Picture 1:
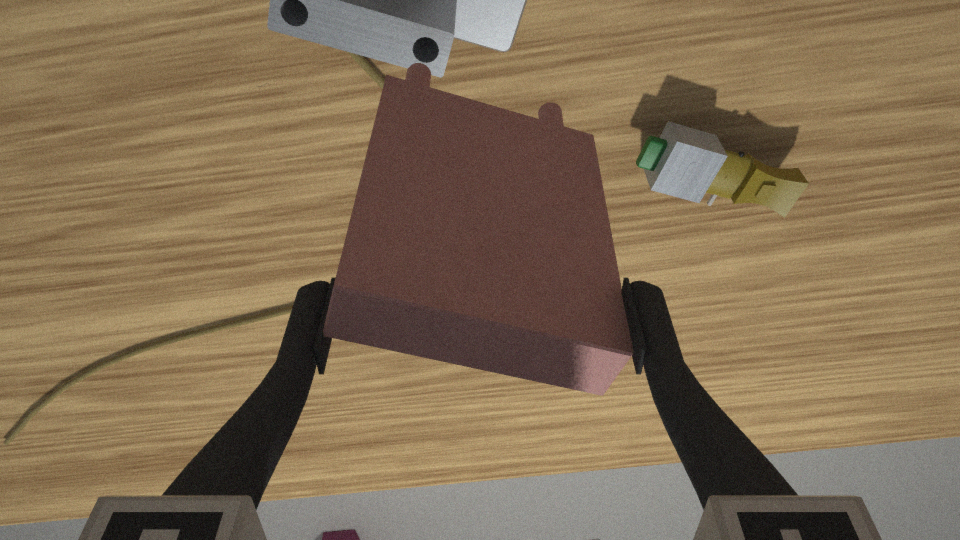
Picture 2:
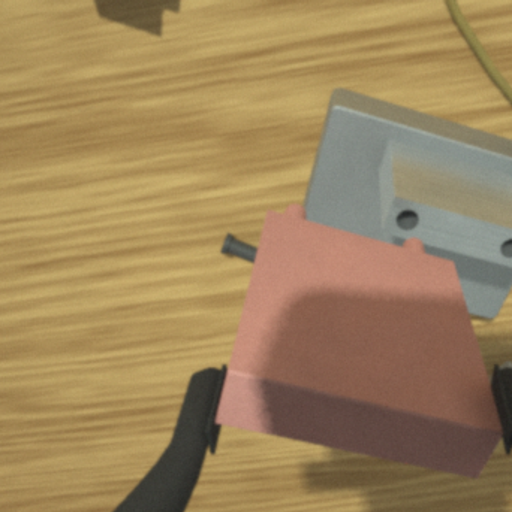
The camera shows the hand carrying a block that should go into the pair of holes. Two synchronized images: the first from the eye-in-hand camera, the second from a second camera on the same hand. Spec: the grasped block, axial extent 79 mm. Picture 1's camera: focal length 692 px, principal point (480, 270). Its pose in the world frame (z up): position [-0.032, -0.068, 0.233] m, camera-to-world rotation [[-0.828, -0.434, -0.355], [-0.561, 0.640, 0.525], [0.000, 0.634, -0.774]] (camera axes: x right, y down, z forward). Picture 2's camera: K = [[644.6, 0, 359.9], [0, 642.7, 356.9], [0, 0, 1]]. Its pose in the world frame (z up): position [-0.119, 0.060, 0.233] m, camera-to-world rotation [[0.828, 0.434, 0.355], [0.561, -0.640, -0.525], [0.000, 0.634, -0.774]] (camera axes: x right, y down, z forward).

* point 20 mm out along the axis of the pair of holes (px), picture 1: (349, 64)
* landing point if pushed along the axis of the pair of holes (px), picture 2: (355, 205)
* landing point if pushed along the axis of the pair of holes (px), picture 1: (485, 67)

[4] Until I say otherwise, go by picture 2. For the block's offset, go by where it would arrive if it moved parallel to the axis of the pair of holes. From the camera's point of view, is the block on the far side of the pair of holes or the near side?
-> The near side

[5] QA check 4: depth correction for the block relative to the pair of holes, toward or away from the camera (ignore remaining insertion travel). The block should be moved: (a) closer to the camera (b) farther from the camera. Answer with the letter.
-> b

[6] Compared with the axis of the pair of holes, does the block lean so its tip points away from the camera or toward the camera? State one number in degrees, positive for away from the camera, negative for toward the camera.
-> 3.5

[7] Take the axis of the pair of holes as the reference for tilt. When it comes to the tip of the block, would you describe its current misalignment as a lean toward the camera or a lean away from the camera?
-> Away
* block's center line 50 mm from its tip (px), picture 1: (482, 226)
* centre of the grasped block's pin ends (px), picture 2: (355, 230)
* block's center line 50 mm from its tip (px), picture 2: (358, 333)

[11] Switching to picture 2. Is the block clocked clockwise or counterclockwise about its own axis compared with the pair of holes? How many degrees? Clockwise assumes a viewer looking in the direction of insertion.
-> clockwise, 1.0 deg

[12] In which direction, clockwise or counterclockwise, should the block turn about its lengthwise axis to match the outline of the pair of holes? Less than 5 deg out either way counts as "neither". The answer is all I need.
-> neither
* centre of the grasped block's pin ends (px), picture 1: (485, 92)

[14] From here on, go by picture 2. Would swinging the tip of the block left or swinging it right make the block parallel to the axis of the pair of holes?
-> right

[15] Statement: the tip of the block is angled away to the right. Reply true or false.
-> false
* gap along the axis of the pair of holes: 14.7 mm
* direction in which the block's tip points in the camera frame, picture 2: [-0.02, -0.58, 0.81]
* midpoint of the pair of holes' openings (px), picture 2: (460, 234)
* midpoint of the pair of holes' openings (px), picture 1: (361, 31)

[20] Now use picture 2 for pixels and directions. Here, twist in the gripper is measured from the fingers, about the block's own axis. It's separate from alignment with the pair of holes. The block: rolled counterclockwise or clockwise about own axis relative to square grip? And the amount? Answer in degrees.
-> clockwise, 17.4 deg
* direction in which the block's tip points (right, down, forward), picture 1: [0.02, -0.68, 0.73]

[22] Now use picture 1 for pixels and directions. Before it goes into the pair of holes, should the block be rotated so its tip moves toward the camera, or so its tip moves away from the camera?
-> It should be rotated so its tip moves away from the camera.
